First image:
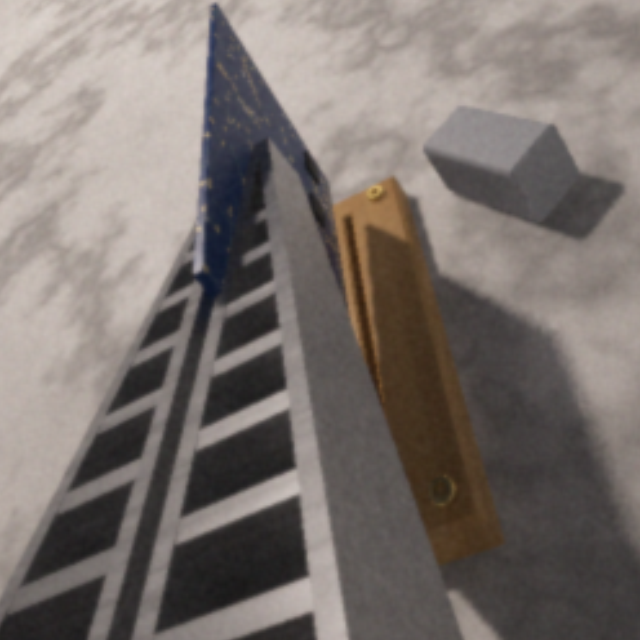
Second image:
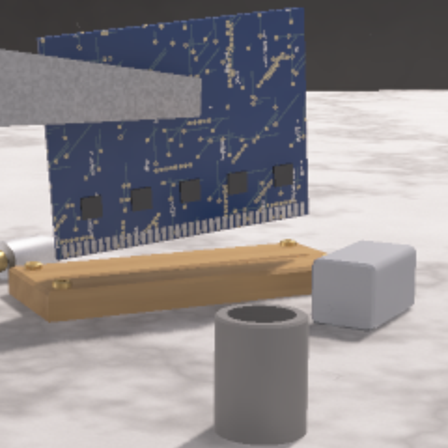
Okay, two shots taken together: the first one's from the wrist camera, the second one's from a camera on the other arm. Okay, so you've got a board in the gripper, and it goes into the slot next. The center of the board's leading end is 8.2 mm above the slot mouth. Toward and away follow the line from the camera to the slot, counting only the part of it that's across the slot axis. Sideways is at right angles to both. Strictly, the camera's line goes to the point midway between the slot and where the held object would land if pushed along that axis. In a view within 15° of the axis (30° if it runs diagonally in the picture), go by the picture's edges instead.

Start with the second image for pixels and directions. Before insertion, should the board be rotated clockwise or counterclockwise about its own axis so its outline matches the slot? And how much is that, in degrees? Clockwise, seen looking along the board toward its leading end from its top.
counterclockwise, 1°
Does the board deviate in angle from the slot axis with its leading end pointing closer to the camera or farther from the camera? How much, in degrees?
farther, 7°
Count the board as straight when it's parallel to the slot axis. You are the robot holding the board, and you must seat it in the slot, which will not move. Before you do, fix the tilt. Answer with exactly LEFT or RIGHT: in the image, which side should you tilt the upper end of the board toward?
RIGHT
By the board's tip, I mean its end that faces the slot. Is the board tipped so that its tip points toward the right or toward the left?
Its tip points toward the right.
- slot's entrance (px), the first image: (364, 328)
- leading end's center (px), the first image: (344, 304)
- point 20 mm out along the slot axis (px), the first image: (316, 266)
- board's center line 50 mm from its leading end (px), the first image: (229, 136)
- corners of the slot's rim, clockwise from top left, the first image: (344, 220), (350, 217), (396, 493), (385, 497)
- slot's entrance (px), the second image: (186, 266)
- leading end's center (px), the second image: (186, 236)
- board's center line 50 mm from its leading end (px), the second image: (176, 52)
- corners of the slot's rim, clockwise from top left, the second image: (59, 277), (301, 254), (304, 255), (62, 278)
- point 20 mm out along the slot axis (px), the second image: (187, 193)
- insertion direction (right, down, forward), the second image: [0.01, 0.99, 0.17]
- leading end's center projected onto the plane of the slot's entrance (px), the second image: (186, 266)
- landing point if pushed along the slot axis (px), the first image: (363, 328)
